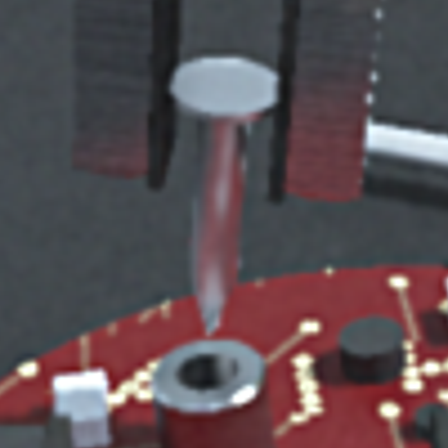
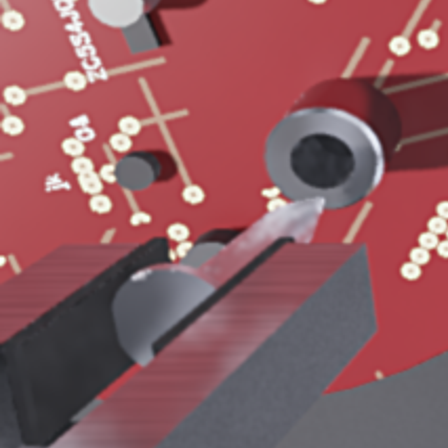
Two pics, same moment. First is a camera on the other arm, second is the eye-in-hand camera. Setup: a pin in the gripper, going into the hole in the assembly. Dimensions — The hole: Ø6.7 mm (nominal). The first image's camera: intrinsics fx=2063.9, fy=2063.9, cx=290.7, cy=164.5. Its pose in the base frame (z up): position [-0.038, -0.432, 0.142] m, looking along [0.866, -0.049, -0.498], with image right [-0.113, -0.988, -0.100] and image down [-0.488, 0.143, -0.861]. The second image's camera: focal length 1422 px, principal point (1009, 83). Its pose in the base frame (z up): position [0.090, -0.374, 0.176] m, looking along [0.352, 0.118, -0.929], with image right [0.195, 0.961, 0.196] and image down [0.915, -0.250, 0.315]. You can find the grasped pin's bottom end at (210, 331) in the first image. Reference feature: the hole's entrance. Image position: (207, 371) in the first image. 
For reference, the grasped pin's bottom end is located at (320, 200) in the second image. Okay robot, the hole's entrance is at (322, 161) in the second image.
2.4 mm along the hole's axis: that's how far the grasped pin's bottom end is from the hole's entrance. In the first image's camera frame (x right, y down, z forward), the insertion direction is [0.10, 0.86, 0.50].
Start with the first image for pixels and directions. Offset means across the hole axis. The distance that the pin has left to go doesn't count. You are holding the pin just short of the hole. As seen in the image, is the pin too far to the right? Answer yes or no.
Yes
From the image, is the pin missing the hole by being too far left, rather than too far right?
No
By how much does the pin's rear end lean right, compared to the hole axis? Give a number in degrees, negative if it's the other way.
9
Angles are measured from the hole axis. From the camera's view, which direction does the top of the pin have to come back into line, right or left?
Left
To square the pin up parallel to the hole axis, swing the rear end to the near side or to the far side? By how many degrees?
far side, 4°
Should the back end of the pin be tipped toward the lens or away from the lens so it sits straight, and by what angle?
Away from the lens, 4°
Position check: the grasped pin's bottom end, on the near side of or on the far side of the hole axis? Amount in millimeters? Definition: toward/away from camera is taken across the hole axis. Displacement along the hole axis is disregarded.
far side, 4 mm
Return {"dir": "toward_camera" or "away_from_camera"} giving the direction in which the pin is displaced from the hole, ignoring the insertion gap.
{"dir": "away_from_camera"}
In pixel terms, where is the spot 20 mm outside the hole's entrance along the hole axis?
(183, 208)
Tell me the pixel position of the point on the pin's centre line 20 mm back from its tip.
(220, 172)
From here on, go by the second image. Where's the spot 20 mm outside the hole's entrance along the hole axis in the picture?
(270, 235)
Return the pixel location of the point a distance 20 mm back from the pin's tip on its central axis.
(229, 277)
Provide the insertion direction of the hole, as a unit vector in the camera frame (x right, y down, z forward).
[-0.20, -0.32, 0.93]
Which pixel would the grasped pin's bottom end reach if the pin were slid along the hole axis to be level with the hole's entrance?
(326, 192)
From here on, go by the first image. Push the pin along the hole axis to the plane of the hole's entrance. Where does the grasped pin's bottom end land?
(213, 350)
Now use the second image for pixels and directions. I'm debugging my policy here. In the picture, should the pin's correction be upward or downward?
Upward
